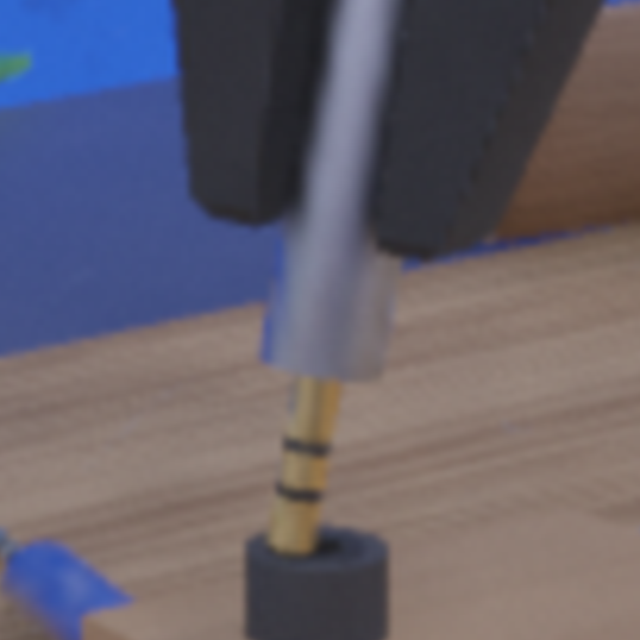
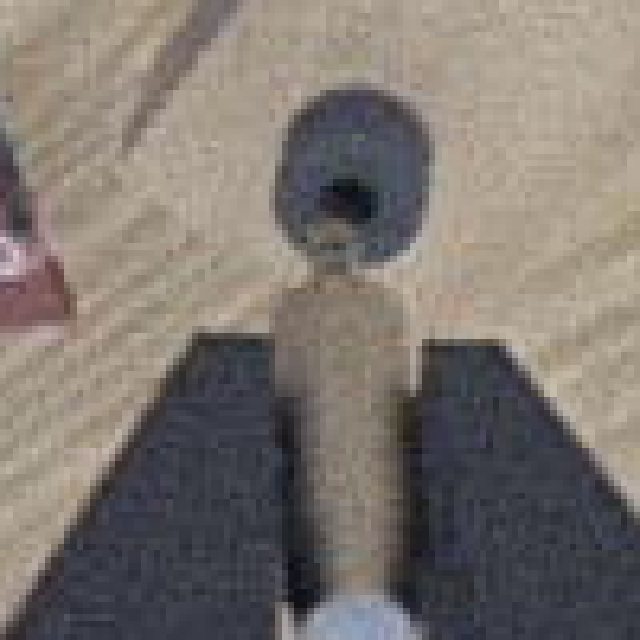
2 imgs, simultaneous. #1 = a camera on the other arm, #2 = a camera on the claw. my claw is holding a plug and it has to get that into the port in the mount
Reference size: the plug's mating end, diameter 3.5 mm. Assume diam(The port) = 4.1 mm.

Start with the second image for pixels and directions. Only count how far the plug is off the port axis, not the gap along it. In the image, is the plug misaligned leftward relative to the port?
Yes
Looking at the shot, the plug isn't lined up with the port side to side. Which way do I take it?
Right
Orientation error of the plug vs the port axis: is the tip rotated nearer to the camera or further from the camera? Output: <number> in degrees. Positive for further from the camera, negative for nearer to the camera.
7
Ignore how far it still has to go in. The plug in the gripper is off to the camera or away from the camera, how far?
Away from the camera, 2.8 mm.
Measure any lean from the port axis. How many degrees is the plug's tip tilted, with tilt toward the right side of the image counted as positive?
-7°
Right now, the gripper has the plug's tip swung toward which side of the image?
Left
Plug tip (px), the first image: (289, 551)
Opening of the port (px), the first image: (316, 547)
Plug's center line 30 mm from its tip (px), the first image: (357, 145)
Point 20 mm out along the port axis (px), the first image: (317, 282)
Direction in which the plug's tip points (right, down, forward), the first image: [-0.13, 0.96, 0.23]
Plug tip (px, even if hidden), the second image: (330, 237)
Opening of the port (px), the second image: (348, 202)
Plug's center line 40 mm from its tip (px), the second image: (352, 555)
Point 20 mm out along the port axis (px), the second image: (316, 368)
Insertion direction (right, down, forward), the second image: [0.14, -0.59, 0.79]
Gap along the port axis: 0.04 cm
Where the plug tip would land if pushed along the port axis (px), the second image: (331, 234)
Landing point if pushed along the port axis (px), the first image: (289, 556)
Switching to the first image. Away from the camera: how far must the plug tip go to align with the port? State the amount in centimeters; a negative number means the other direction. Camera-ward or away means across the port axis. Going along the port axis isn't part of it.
0.21
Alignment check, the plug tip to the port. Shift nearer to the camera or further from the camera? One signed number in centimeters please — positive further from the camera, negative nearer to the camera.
0.21
